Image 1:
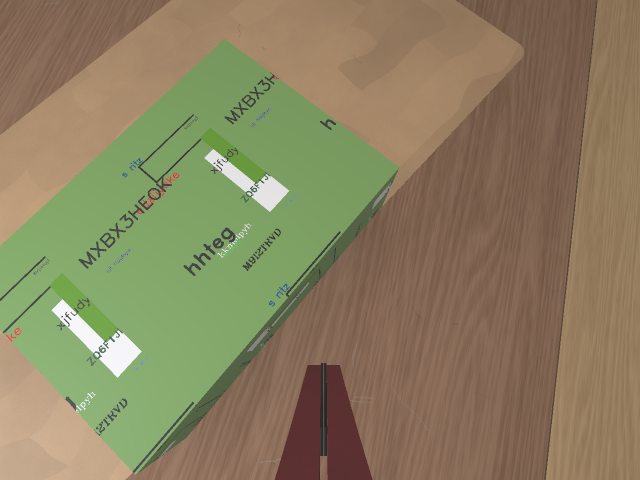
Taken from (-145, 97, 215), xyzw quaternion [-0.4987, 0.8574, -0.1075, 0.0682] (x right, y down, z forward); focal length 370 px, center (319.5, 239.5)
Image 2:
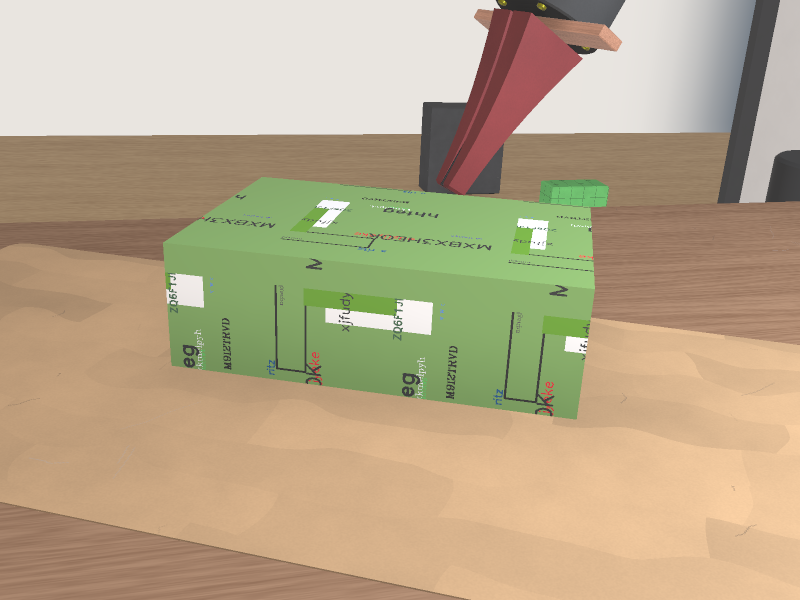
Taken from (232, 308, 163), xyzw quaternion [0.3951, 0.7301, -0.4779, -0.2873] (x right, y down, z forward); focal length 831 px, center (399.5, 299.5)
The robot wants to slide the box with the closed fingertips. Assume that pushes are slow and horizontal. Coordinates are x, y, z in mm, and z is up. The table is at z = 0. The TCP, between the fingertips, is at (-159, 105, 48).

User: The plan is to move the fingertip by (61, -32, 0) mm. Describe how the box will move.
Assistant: It slides, and turns counterclockwise by about 15° (seen from above).

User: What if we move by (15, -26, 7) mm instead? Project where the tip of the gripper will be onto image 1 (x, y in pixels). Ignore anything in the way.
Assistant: (360, 312)

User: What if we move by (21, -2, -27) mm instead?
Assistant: (307, 329)
